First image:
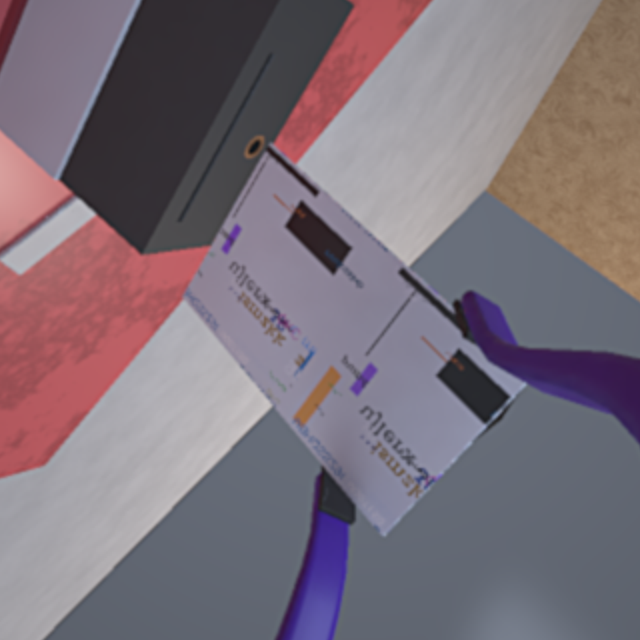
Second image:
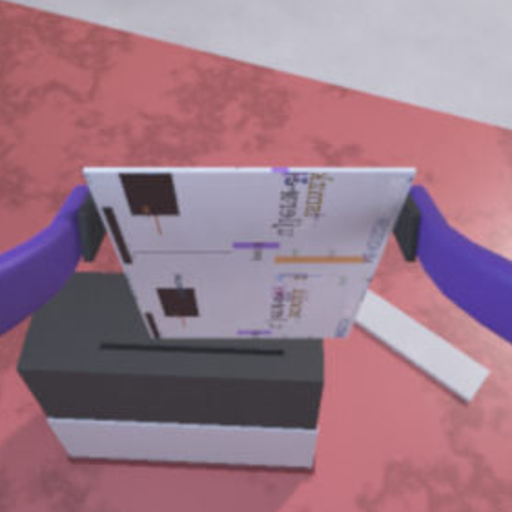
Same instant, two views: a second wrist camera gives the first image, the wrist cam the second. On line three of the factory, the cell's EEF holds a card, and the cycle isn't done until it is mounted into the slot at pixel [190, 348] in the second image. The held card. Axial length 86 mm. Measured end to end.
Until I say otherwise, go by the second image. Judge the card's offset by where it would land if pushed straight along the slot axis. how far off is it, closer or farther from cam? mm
closer, 6.0 mm

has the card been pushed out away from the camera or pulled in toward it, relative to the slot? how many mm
pulled in toward the camera, 6.0 mm

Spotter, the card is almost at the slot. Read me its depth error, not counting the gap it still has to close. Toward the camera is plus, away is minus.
+6.0 mm

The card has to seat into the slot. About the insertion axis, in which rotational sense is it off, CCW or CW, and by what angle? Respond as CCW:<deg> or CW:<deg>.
CCW:3

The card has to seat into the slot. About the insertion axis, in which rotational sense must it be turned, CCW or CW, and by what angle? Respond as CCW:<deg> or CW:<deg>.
CW:3

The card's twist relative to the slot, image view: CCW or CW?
CCW

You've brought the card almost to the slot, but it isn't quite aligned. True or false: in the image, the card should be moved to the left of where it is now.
True

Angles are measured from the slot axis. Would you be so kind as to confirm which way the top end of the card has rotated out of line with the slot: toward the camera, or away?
Toward

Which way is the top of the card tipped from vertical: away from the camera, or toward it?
toward

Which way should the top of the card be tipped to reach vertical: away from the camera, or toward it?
away
